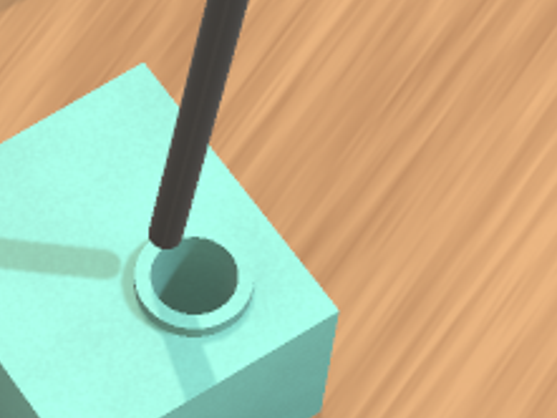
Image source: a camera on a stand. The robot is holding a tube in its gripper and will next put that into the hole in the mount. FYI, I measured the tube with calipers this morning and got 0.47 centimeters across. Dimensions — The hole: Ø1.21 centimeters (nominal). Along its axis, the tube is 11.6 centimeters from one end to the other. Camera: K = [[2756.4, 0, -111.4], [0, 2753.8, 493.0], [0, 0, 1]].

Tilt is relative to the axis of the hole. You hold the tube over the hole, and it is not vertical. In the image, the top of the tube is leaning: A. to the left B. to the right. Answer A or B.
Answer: B

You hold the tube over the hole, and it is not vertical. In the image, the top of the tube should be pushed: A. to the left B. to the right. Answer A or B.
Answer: A

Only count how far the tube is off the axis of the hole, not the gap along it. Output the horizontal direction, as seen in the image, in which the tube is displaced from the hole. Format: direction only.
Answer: left

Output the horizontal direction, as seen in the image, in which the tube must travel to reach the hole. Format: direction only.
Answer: right

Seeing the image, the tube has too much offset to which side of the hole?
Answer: The left

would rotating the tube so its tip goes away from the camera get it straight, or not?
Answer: no

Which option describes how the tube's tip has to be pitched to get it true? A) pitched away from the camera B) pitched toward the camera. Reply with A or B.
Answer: B

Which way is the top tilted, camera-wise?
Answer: Toward the camera.

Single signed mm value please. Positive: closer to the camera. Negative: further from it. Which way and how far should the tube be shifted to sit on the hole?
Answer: 1

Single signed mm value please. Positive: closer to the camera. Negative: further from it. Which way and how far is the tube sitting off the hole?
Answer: -1
